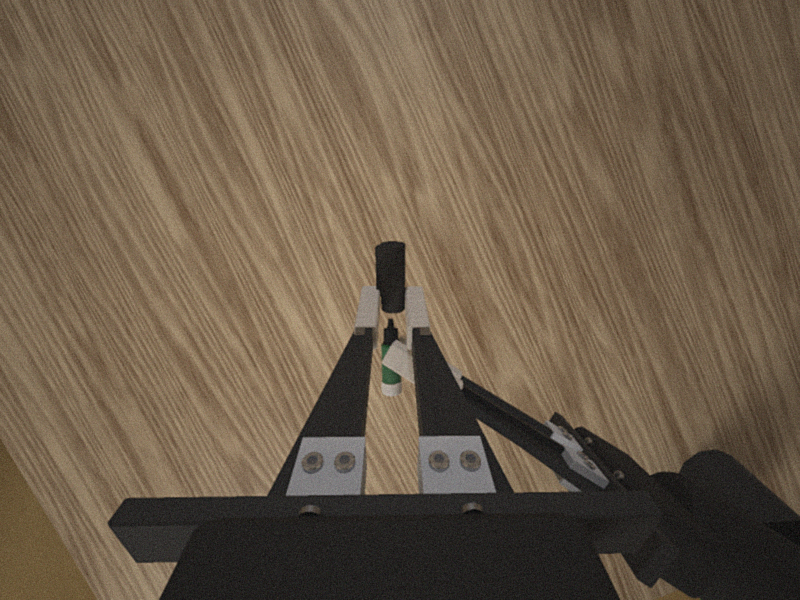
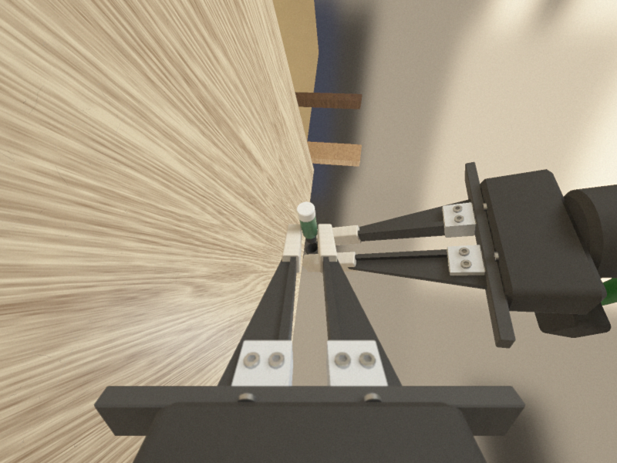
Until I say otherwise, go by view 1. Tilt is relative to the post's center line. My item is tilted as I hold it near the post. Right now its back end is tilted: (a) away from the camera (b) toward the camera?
b
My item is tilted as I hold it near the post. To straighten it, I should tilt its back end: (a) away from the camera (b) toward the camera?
a
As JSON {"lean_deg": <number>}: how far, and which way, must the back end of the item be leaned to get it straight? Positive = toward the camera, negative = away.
{"lean_deg": -16}
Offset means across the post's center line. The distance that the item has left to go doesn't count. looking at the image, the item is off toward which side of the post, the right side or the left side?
the right side
